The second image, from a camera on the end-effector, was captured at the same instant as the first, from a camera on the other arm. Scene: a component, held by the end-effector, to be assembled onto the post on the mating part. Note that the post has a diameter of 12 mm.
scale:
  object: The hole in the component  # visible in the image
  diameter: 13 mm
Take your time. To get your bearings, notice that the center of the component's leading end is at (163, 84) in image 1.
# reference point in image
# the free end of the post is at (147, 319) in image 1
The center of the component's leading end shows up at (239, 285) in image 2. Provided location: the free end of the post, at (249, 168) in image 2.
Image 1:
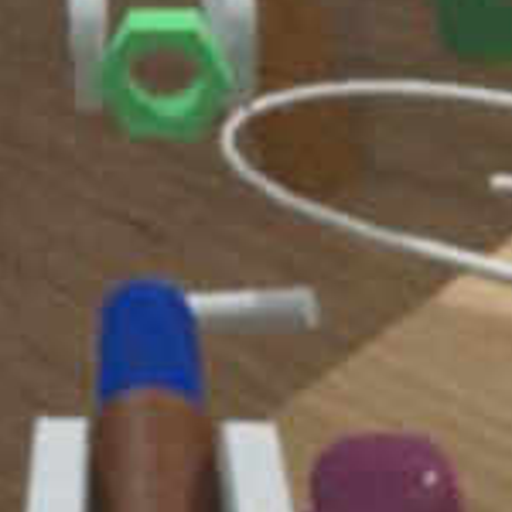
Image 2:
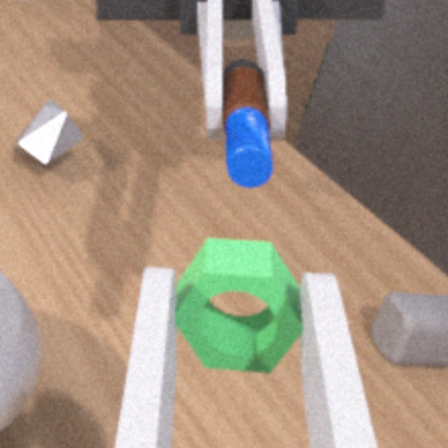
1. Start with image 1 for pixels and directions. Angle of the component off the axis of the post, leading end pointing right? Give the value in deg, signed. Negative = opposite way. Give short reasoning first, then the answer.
Leading end at (163, 84)
10 mm back along its center line: (164, 63)
If it were straight, that would be at (161, 63)
The difference has a component of 3.1 px right
At about 5.89 px/mm, that's 3.1 / 5.89 = 0.5 mm
Its back end leans asin(0.5 / 10) = 3° that way, so its leading end points left
So: -3
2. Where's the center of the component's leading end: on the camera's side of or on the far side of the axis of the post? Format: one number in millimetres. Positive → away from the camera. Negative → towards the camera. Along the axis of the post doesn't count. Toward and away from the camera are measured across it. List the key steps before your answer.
Image 1: leading end at (163, 84), post at (147, 319)
Image 2: leading end at (239, 285), post at (249, 168)
Let g be the gap along the axis, d the offset away from image 1's camera, and s the offset to the right in image 1
s ≈ 4.4 mm
In image 1 it looks 37.2 mm out along the axis: 0.52 g - 0.85 d + 0.02 s = 37.2
In image 2 it looks 20.5 mm out along the axis: 0.48 g + 0.87 d - 0.11 s = 20.5
Solving: g = 58.3 mm, d = -8.0 mm
So: -8.0
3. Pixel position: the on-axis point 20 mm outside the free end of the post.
(144, 242)
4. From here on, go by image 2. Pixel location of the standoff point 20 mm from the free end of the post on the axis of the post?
(252, 211)
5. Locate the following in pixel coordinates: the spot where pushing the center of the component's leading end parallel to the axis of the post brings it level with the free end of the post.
(233, 138)
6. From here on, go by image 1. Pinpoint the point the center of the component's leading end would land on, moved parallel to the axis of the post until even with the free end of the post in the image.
(179, 259)
